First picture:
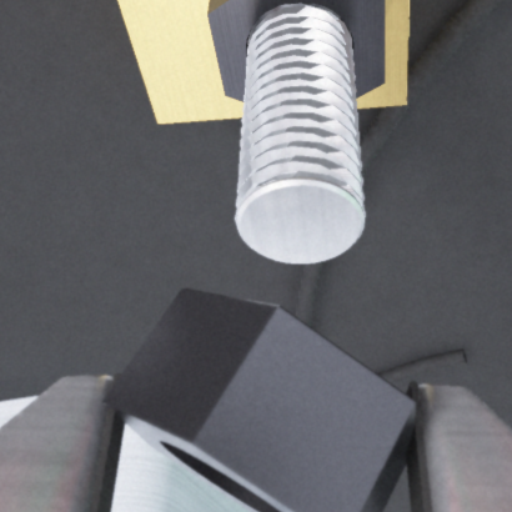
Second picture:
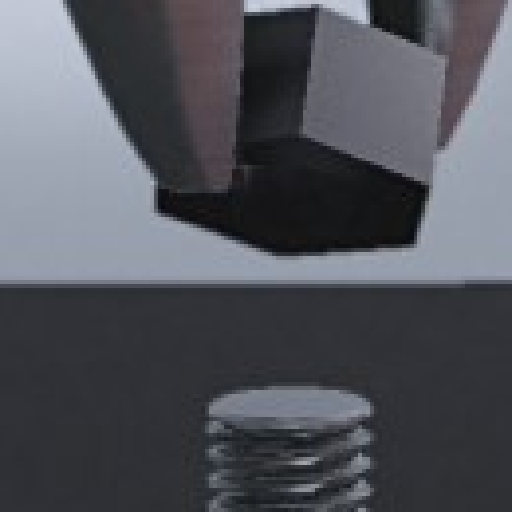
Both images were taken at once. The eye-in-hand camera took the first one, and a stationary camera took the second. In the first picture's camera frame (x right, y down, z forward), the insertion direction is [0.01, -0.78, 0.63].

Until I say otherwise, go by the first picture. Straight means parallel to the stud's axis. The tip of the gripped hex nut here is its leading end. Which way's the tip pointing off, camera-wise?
Toward the camera.
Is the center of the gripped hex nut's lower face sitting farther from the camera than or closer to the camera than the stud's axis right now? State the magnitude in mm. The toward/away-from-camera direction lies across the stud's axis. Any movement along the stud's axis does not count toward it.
0.0 mm
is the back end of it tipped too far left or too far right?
left
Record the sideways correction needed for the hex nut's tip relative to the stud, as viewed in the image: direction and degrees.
Left, 30°
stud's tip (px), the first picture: (300, 227)
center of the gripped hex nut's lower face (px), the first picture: (301, 368)
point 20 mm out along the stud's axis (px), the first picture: (300, 341)
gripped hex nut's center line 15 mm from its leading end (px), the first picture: (240, 472)
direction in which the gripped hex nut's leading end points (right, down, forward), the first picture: [0.50, -0.77, 0.39]
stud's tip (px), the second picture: (289, 402)
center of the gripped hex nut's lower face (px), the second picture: (289, 201)
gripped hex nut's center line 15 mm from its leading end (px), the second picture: (305, 87)
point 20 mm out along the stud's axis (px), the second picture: (289, 234)
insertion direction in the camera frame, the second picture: [0.00, 1.00, 0.04]
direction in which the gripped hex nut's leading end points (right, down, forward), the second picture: [-0.09, 0.87, -0.48]
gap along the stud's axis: 24.0 mm
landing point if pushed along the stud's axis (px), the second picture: (289, 402)
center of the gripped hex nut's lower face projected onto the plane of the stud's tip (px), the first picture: (300, 227)
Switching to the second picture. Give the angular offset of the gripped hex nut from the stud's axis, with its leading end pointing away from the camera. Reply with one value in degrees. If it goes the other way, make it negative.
-31
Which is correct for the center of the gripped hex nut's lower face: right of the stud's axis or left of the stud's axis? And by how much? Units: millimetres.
0.0 mm
